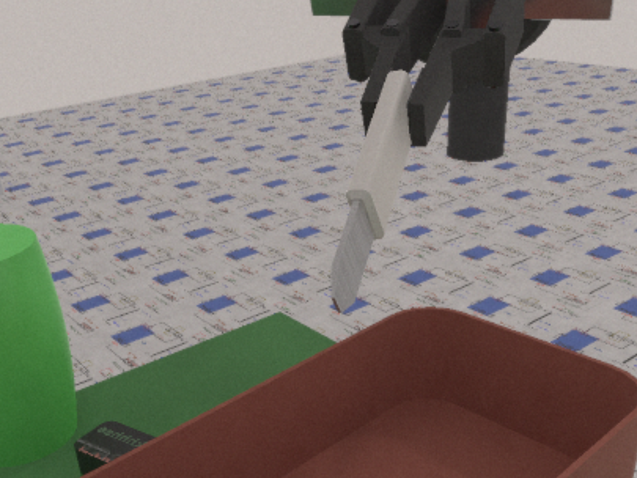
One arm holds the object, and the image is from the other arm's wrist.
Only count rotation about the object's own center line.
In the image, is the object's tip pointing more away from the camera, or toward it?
toward
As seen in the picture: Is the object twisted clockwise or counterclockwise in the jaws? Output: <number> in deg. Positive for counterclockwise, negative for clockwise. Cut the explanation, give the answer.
+9
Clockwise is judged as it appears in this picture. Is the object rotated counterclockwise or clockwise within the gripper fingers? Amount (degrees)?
counterclockwise, 9°
